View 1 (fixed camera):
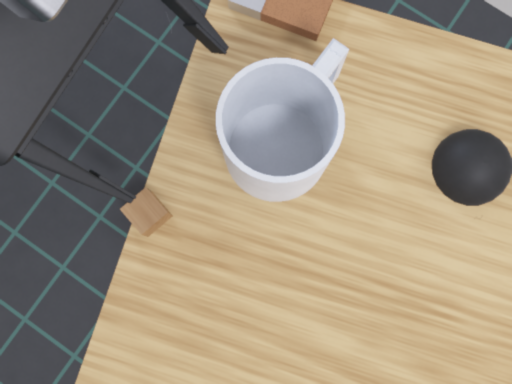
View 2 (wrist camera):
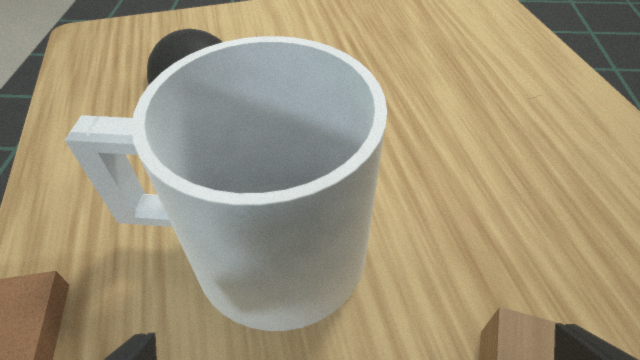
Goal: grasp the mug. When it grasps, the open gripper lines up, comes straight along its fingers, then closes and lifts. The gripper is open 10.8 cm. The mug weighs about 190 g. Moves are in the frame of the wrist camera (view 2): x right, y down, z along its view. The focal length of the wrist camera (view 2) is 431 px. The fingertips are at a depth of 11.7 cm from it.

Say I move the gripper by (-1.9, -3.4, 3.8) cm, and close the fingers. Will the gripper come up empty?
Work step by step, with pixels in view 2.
Open fingertips: (144, 222) and (444, 216)
Their height above the table: 3.7 cm
Way in: clear.
The fingers overlap it by 4.5 cm from their tips.
Width at the pads: 7.2 cm
Once gripped, the pads press on it about 5° from head-on.
Weight: about 190 g
Center of mass: (258, 198)
The pads can hold that.
Answer: No
